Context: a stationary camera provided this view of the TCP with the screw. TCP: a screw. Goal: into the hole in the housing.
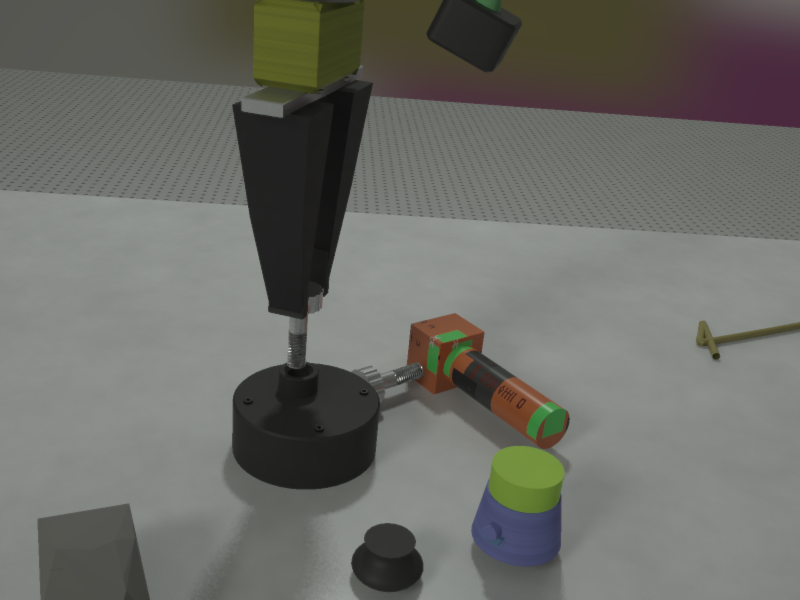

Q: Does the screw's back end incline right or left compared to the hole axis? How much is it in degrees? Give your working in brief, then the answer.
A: Leading end at (296,364)
20 mm back along its center line: (298,331)
If it were straight, that would be at (297,331)
The difference has a component of 0.2 px right
At about 1.92 px/mm, that's 0.2 / 1.92 = 0.1 mm
Its back end leans asin(0.1 / 20) = 0° that way
Answer: 0 degrees
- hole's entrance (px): (298,370)
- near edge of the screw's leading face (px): (296,369)
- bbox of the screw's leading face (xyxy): [287, 360, 305, 369]
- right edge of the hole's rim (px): (309,370)
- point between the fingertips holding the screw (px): (299,302)
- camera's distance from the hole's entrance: 48.5 cm
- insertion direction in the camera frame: [-0.09, 0.90, 0.42]
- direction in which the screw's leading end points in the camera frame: [-0.09, 0.91, 0.41]
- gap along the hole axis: 2.7 mm
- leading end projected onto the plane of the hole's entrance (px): (296,369)
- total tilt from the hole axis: 1 degree
